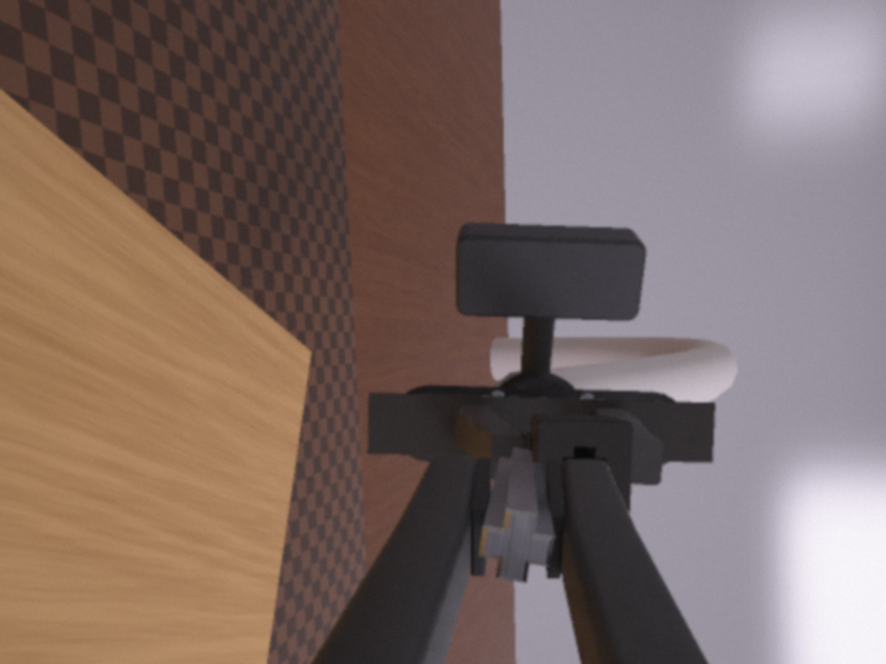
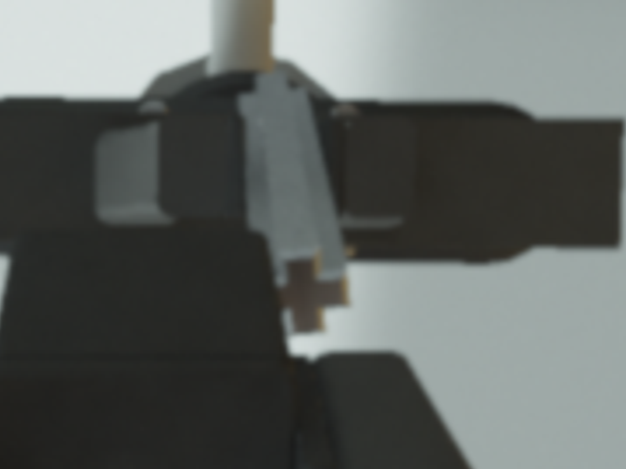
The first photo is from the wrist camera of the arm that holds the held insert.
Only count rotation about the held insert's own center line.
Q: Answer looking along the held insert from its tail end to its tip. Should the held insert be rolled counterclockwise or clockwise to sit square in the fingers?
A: counterclockwise
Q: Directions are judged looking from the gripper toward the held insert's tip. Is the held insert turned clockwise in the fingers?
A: yes
